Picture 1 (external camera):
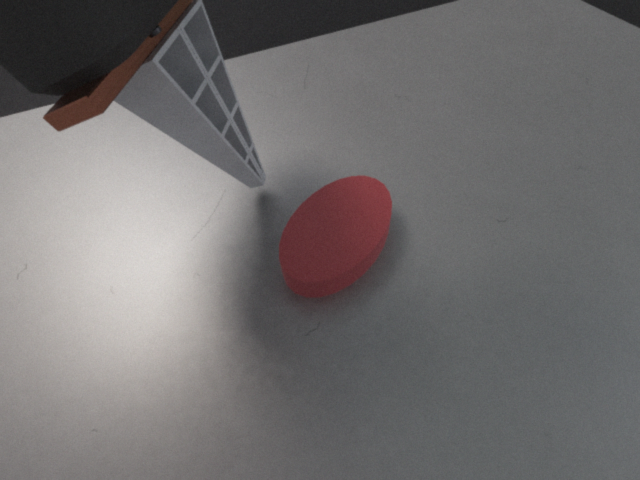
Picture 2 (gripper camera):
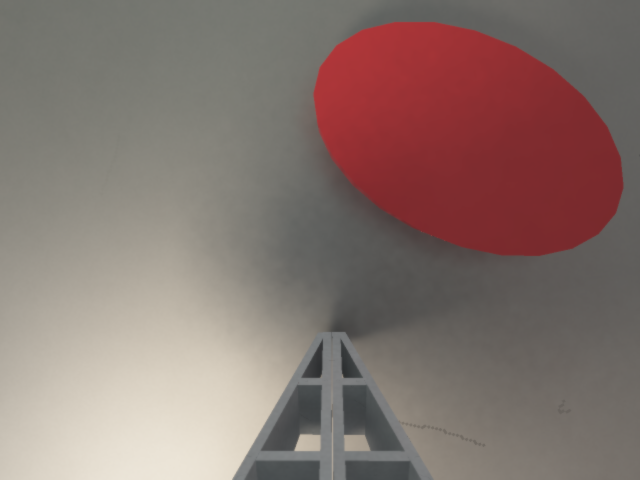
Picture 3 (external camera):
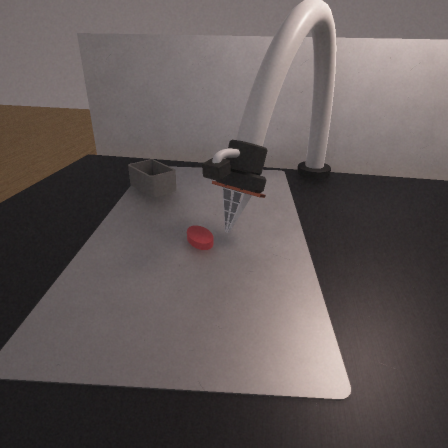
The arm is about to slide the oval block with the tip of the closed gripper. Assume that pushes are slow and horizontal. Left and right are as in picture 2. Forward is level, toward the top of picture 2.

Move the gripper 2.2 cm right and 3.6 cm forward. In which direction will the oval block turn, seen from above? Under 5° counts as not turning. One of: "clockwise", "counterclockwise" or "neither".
neither

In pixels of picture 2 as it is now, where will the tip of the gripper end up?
[430, 188]

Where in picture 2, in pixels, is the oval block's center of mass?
[460, 143]
